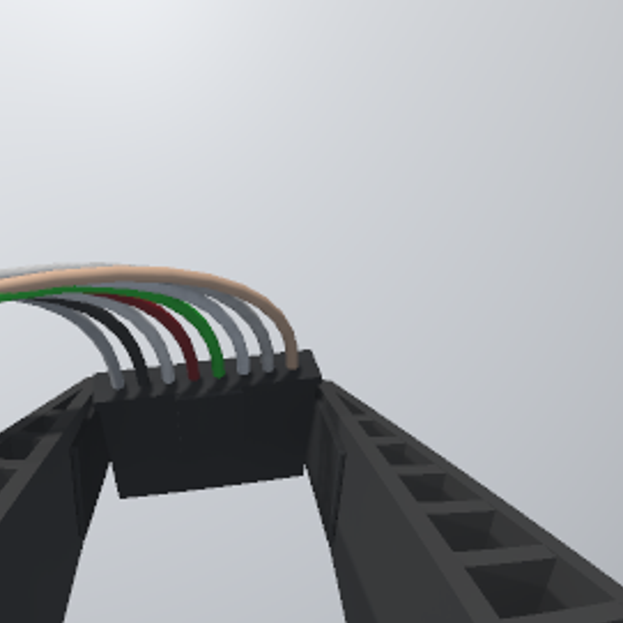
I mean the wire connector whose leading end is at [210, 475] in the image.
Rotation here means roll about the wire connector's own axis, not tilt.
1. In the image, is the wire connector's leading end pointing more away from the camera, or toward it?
away
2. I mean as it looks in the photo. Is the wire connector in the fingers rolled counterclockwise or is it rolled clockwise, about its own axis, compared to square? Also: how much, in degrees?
8.6° counterclockwise
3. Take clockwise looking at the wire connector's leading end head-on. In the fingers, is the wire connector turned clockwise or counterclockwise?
clockwise
